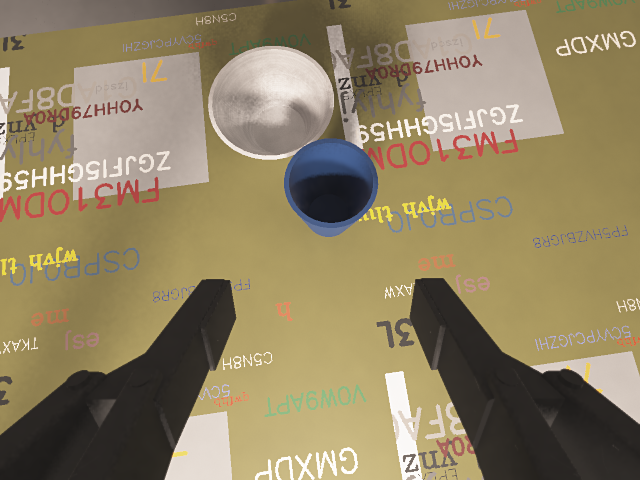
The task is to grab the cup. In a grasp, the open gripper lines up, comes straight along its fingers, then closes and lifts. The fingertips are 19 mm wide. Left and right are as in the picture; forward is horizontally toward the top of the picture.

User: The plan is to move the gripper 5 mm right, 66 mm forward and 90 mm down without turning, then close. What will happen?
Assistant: It's held firmly, and lifts cleanly.

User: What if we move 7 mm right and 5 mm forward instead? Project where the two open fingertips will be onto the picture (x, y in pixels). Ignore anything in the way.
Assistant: (251, 287) and (428, 286)

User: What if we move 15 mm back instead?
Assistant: (231, 338) and (414, 338)

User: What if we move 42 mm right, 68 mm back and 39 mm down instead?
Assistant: (333, 436) and (479, 436)

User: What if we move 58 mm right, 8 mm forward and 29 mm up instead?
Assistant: (394, 274) and (628, 272)

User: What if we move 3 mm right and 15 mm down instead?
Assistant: (249, 298) and (407, 297)

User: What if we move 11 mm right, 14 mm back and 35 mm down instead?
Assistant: (274, 324) and (414, 323)

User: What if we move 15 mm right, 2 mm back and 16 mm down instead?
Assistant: (276, 302) and (434, 301)

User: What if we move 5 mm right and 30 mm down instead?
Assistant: (262, 298) and (404, 297)
